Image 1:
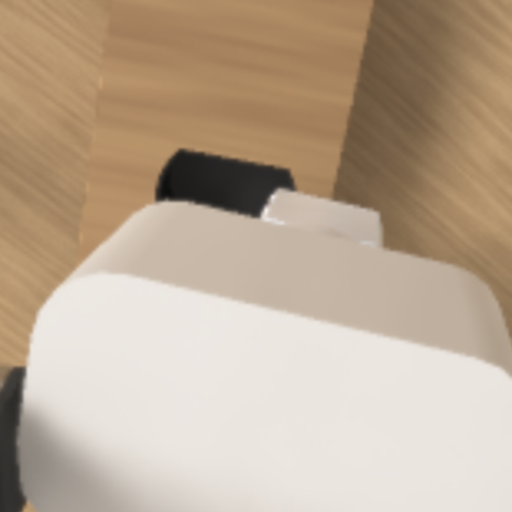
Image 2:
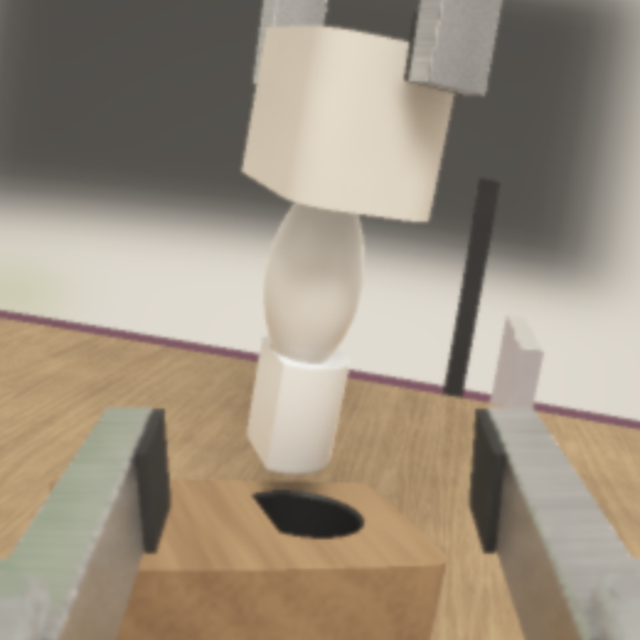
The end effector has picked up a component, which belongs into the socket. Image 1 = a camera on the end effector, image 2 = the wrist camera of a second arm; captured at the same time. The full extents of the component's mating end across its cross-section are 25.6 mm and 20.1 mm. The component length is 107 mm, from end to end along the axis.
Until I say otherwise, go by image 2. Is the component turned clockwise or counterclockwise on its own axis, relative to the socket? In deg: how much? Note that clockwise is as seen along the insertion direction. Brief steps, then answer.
Across its tip, its midline runs from (247, 452) to (316, 455)
Matched to the socket, that would run from (247, 452) to (315, 454)
So it's rolled about 1° clockwise
=> clockwise, 1°
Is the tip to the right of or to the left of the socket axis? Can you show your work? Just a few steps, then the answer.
Tip at (282, 453), socket at (302, 513)
Gap along the axis ≈ 8.3 mm
Pushed straight in, it lands at (278, 483)
Its miss has a component of 28.6 px left
Scale that way ≈ 3.92 px/mm
Offset = 28.6 / 3.92 = 7.3 mm
=> left
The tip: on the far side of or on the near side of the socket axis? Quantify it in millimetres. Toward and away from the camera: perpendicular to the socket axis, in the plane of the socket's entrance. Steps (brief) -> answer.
Image 2: tip at (282, 453), socket at (302, 513)
Image 1: tip at (320, 231), socket at (226, 203)
Let g be the gap along the axis, d the offset away from image 2's camera, and s the offset to the right in image 2
s ≈ -7.3 mm
In image 2 it looks 14.6 mm out along the axis: 0.93 g + 0.36 d + 0.01 s = 14.6
In image 1 it looks 20.5 mm across the axis (right is positive): 0.93 d - 0.36 s = 20.5
Solving: g = 8.3 mm, d = 19.2 mm
=> far side, 19.2 mm
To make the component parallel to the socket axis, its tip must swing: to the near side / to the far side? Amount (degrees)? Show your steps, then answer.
If it were straight, the component would be seen about 72° from end-on
It's seen about 67° from end-on
Its tail end leans 72 - 67 = 5° to the near side, so its tip points to the far side
=> near side, 5°
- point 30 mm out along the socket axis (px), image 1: (219, 241)
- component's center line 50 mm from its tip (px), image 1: (303, 303)
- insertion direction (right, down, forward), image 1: [0.00, -0.36, 0.93]
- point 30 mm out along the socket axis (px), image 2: (320, 395)
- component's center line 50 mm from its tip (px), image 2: (315, 269)
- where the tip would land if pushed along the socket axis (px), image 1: (319, 222)
